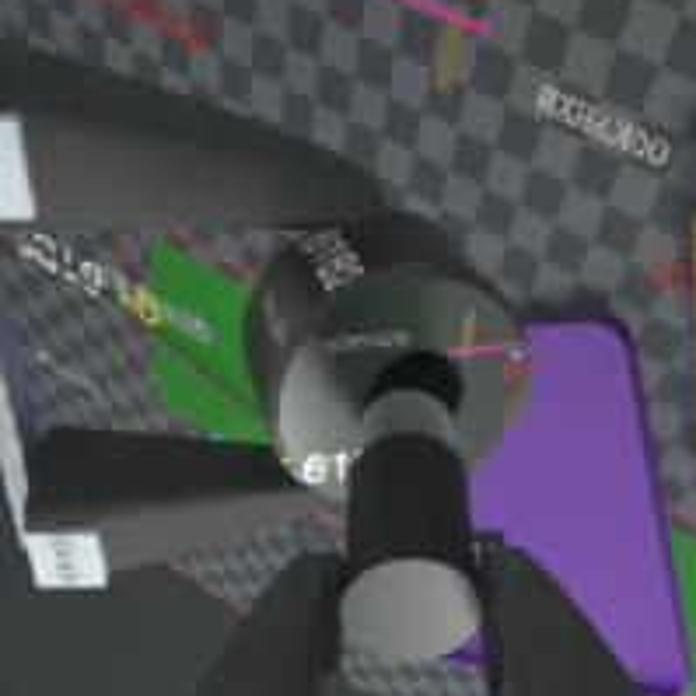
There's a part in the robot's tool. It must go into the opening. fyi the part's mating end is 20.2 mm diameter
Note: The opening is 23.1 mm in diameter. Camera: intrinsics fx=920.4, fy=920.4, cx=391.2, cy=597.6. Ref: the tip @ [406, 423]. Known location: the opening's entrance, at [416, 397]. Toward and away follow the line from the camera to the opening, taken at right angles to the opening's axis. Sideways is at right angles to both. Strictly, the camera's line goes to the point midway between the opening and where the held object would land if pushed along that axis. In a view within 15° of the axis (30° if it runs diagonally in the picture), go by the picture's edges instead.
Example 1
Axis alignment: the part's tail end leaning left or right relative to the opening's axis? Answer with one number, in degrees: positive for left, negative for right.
+14.6
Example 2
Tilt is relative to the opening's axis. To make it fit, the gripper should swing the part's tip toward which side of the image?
Left
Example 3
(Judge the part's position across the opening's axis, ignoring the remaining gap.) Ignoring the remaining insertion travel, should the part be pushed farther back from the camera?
No.
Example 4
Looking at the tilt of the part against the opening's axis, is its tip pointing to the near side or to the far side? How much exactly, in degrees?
far side, 9.8°
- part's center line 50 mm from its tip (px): [409, 569]
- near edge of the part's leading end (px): [390, 392]
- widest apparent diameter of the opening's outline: 104 px
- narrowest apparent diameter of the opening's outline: 82 px
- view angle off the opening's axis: 37.5°
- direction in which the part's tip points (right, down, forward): [0.00, -0.68, 0.73]
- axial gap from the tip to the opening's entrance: 2.7 mm
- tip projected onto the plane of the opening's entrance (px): [402, 416]
